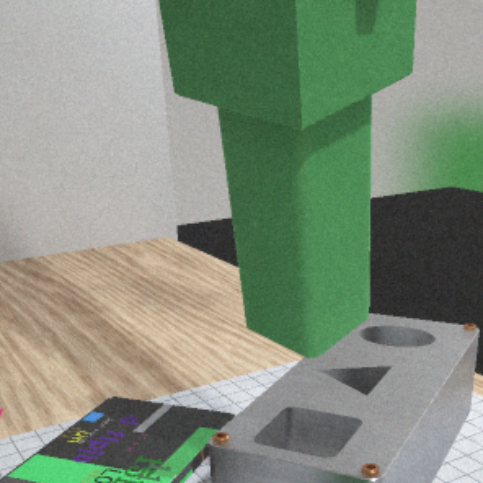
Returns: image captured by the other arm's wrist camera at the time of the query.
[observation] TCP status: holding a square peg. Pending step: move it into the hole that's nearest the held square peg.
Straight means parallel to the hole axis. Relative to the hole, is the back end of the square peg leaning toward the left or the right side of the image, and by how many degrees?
Toward the left side, 2.3 degrees

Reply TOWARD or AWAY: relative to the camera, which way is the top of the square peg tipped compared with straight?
TOWARD

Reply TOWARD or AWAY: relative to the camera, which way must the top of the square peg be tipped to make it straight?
AWAY

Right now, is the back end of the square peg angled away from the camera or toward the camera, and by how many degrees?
Toward the camera, 16.5 degrees

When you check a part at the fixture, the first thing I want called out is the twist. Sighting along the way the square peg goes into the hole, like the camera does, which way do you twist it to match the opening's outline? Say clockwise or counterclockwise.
counterclockwise

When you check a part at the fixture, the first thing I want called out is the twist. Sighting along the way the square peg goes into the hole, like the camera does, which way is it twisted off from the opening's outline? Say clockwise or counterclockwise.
clockwise
